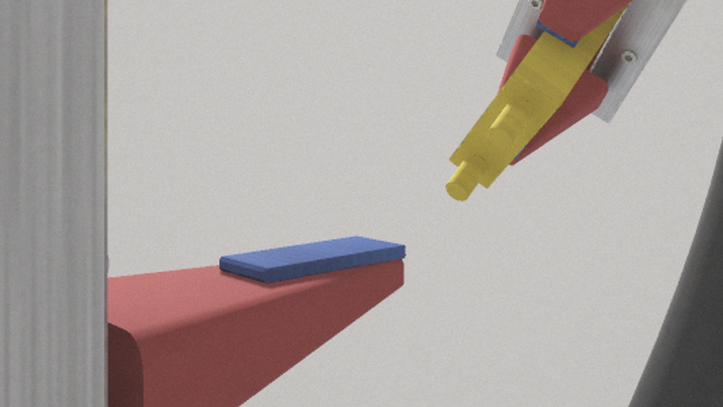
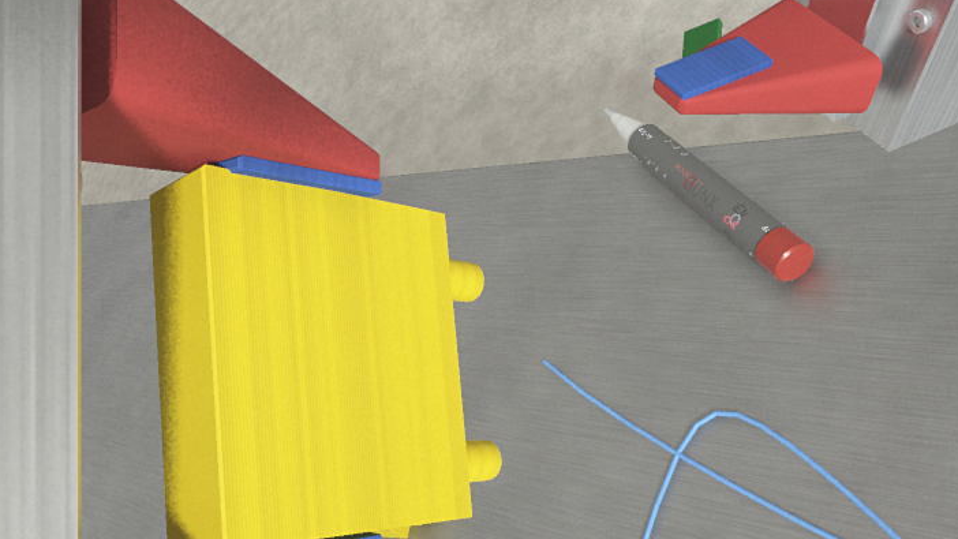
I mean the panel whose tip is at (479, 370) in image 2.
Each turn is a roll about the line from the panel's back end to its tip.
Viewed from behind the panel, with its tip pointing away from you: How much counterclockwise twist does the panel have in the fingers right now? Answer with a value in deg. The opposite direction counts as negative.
8

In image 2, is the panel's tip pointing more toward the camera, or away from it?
away

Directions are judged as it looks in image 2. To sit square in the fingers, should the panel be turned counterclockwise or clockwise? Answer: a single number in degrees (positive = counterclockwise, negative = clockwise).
-8
